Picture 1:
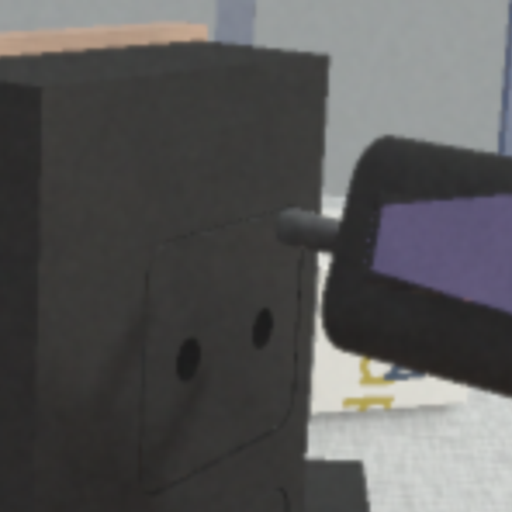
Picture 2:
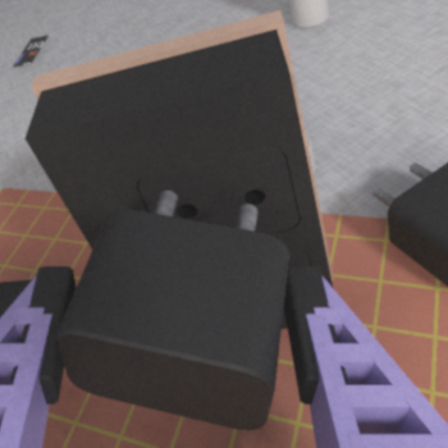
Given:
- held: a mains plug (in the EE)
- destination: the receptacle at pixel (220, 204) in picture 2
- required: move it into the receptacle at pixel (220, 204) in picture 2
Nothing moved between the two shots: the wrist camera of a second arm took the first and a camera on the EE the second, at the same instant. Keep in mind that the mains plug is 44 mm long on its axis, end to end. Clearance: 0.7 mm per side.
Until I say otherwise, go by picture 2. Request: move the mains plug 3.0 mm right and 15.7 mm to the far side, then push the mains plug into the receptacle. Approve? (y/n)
No. Tilt the mains plug's rear end 14 degrees right and 3 degrees to the near side, pivoting on its tip. Twist it 17 degrees counterclockwise, as seen from its rear end. Then make that move, and push it straight in.
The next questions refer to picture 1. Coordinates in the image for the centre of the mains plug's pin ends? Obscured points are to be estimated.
(332, 239)
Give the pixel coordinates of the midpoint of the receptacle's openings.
(227, 343)
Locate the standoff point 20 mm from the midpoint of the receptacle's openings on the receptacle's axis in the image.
(364, 369)
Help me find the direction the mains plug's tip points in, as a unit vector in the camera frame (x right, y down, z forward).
[-0.79, -0.19, 0.58]
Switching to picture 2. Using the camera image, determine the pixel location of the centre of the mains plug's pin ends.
(208, 202)
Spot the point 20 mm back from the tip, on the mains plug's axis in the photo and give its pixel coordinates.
(190, 272)
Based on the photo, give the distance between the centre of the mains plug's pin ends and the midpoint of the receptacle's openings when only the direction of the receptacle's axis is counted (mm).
14.3 mm
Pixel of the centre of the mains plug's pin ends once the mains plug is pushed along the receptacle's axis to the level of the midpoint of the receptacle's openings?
(206, 162)
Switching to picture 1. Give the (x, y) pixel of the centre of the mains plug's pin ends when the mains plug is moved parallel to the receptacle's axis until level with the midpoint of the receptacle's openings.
(233, 223)
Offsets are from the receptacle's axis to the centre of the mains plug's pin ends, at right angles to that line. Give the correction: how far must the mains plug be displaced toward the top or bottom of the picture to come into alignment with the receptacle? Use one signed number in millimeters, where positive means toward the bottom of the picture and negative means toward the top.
+15.5 mm
